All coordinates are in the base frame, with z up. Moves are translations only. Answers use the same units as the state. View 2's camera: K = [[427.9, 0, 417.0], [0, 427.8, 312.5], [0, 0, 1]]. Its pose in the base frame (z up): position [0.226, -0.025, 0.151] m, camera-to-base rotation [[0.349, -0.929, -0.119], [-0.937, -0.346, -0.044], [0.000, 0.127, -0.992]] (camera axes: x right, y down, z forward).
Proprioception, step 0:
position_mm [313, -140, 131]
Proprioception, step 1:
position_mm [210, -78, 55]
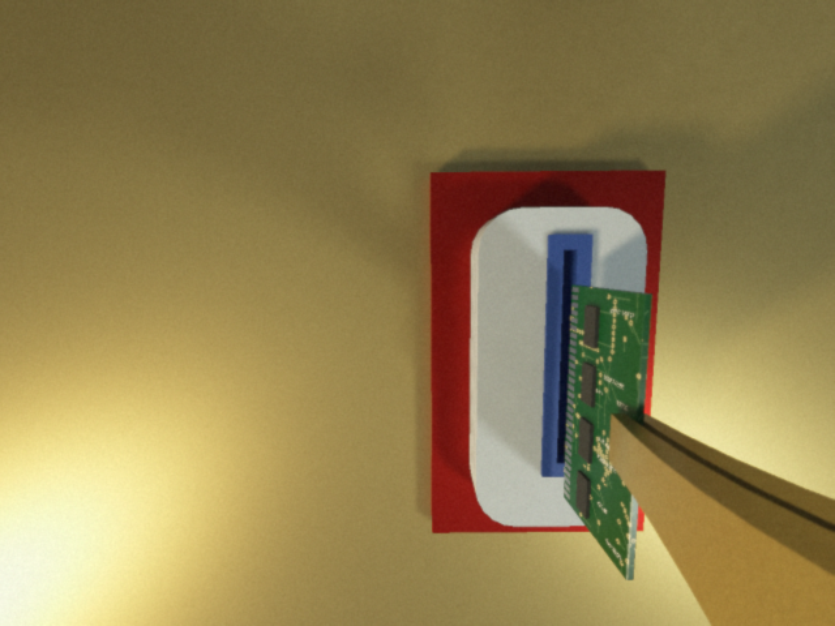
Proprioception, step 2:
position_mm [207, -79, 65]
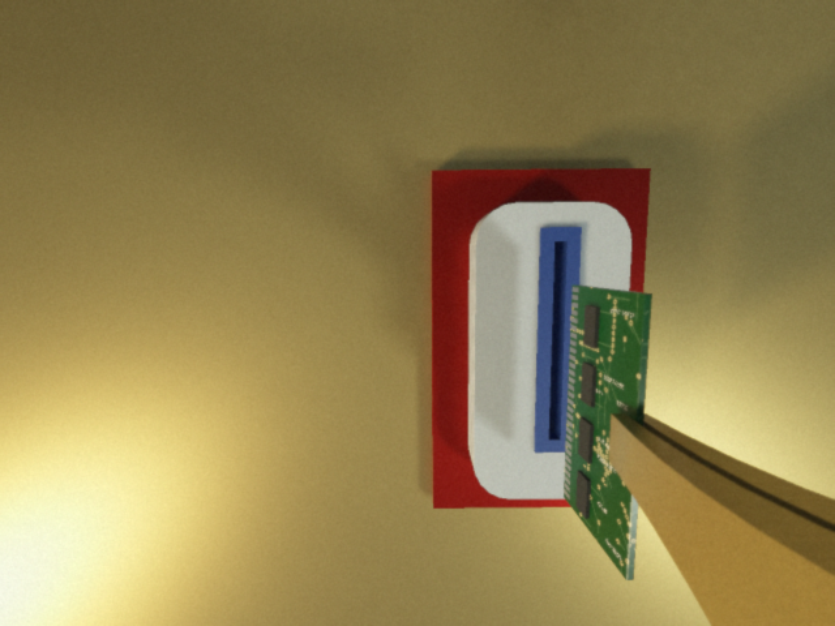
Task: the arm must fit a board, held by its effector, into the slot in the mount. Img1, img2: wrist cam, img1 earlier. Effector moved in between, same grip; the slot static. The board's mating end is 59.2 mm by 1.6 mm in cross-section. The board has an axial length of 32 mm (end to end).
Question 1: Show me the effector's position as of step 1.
[210, -78, 55]
